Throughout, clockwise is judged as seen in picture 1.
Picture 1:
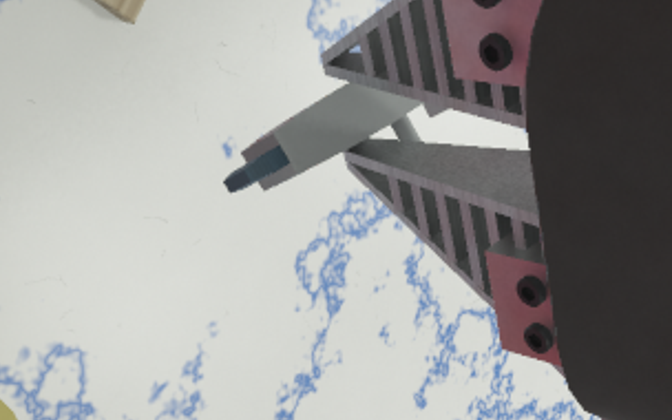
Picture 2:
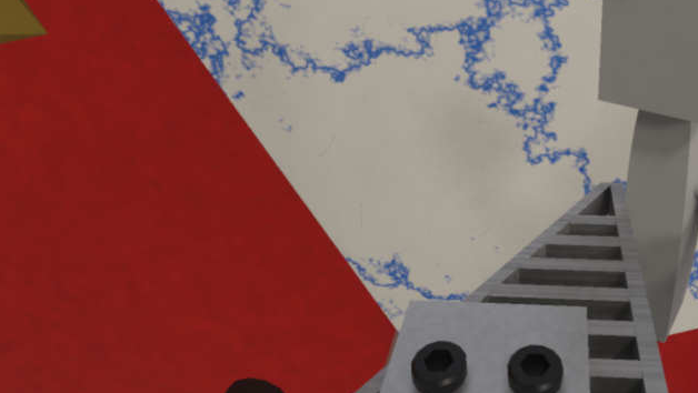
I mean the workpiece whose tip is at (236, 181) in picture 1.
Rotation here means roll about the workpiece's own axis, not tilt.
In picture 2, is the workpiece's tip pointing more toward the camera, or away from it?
away
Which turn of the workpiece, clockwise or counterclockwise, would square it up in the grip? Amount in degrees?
26.4 deg clockwise
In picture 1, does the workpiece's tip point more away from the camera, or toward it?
toward
